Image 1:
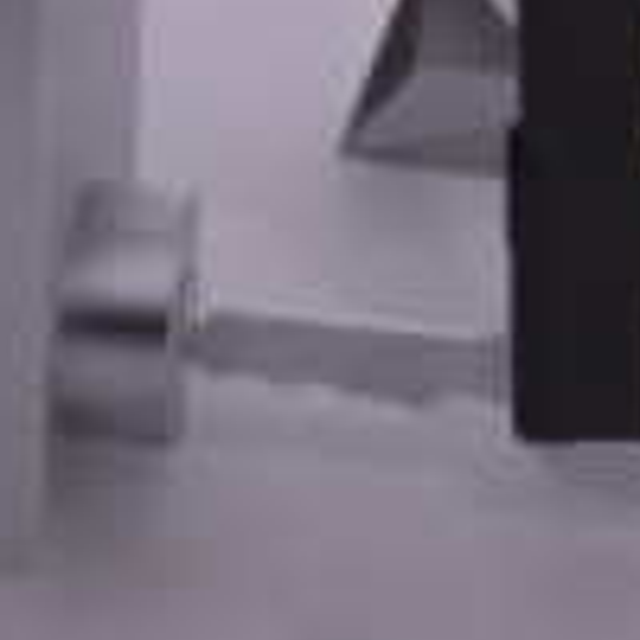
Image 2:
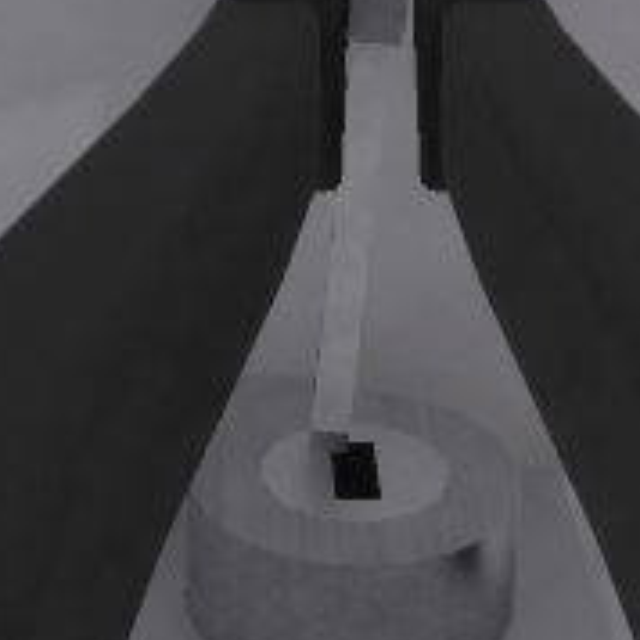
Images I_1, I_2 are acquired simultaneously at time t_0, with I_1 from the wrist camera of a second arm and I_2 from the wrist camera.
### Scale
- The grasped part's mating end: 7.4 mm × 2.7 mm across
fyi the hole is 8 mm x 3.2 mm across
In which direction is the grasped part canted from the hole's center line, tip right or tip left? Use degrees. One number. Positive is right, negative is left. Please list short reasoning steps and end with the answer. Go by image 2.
Tip at (327, 444)
30 mm back along its center line: (370, 53)
If it were straight, that would be at (343, 54)
The difference has a component of 26.1 px right
At about 14.36 px/mm, that's 26.1 / 14.36 = 1.8 mm
Its rear end leans asin(1.8 / 30) = 3° that way, so its tip points left
Answer: -3
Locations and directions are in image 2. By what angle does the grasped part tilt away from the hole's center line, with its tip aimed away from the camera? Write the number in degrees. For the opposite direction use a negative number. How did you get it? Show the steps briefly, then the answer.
Tip at (327, 444)
30 mm back along its center line: (370, 53)
If it were straight, that would be at (343, 54)
The difference has a component of 2.6 px away from the camera
At about 4.59 px/mm, that's 2.6 / 4.59 = 0.6 mm
Its rear end leans asin(0.6 / 30) = 1° that way, so its tip points towards the camera
Answer: -1
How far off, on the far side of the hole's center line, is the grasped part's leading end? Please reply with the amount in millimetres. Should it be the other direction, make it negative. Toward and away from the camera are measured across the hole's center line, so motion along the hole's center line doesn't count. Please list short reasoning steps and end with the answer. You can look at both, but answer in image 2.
Image 2: tip at (327, 444), hole at (355, 470)
Image 1: tip at (188, 343), hole at (183, 318)
Let g be the gap along the axis, d the offset away from image 2's camera, and s the offset to the right in image 2
s ≈ -2.1 mm
In image 2 it looks 1.8 mm out along the axis: 0.87 g + 0.5 d = 1.8
In image 1 it looks 2.2 mm across the axis (down is positive): 0.96 d + 0.29 s = 2.2
Solving: g = 0.4 mm, d = 2.9 mm
Answer: +2.9
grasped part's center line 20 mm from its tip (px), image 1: (401, 366)
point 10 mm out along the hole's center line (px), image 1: (291, 326)
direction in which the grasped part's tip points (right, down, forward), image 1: [-0.99, -0.09, 0.12]
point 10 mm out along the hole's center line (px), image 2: (360, 343)
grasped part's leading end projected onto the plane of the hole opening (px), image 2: (327, 448)
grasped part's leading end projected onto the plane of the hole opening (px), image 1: (184, 343)
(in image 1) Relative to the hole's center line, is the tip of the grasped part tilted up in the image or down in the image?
up
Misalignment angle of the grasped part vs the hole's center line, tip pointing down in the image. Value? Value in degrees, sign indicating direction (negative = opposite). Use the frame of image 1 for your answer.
-2
